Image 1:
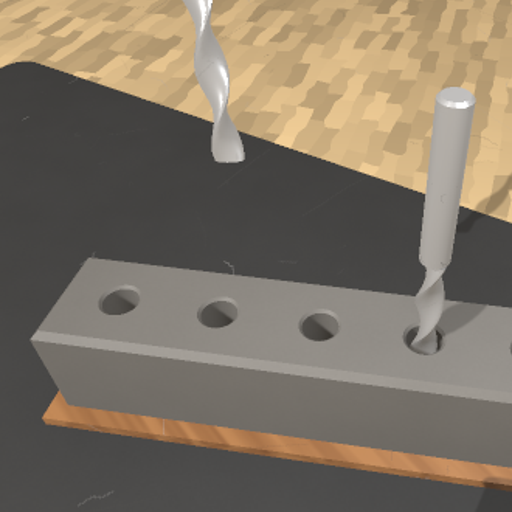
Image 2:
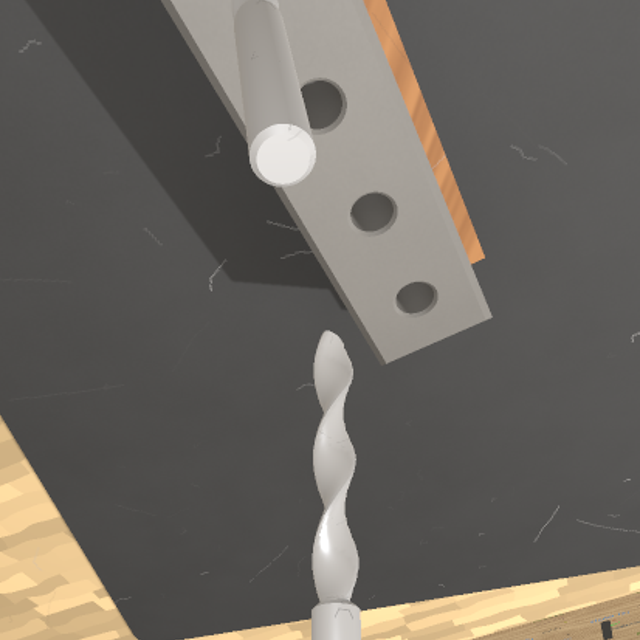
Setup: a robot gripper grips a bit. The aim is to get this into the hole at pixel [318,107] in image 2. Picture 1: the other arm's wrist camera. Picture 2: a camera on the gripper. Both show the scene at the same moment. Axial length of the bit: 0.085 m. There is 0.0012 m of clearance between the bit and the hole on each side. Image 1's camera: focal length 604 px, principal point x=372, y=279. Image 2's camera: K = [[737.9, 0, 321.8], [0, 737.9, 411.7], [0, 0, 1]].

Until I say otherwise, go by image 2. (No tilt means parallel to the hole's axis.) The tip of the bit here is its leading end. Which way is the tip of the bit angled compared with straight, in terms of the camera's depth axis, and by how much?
Toward the camera, 9°
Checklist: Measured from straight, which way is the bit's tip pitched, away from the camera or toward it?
The tip is pitched 9° toward the camera.
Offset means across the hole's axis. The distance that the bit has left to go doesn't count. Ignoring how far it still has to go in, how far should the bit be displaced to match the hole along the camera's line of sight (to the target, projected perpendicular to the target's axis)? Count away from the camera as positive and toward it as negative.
-24 mm
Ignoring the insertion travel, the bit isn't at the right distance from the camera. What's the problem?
It's too far from the camera.
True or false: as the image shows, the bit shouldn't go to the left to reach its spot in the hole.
True
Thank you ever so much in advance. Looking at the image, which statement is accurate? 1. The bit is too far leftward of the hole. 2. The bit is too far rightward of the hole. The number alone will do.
1
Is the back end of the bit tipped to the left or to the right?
left
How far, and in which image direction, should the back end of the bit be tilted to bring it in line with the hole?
9° to the right
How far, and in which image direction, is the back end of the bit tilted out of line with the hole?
9° to the left
